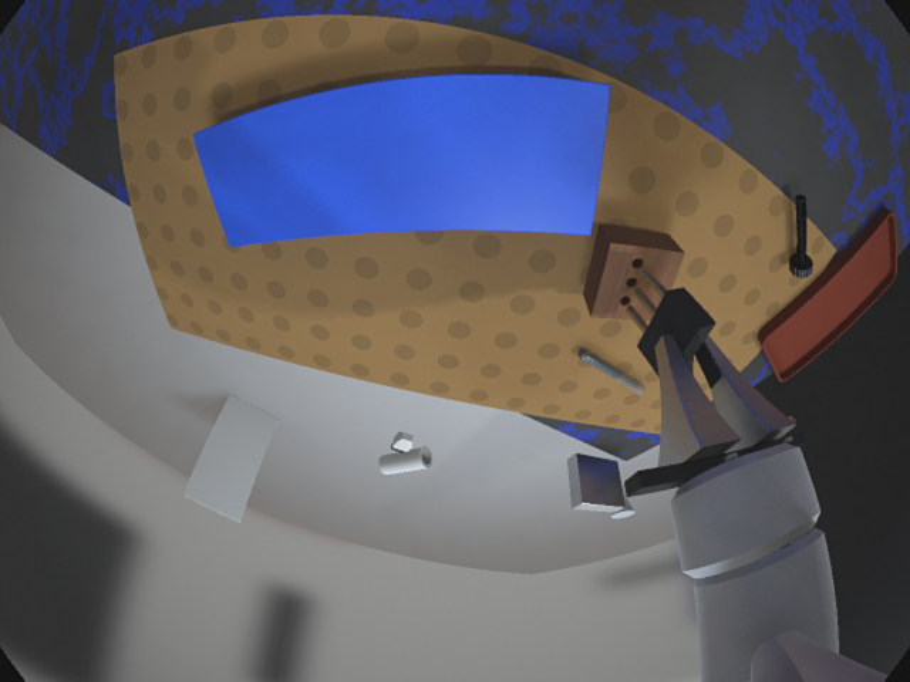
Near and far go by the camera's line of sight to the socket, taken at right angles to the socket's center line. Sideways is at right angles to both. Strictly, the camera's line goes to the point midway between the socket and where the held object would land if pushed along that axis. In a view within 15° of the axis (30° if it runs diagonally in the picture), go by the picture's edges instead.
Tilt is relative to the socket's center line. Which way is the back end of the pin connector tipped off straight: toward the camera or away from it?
The back end is tipped away from the camera.
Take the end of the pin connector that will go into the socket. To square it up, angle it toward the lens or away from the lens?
Away from the lens
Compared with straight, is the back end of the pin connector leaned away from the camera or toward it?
Away from the camera
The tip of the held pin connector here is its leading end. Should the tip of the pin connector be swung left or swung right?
It should be swung right.
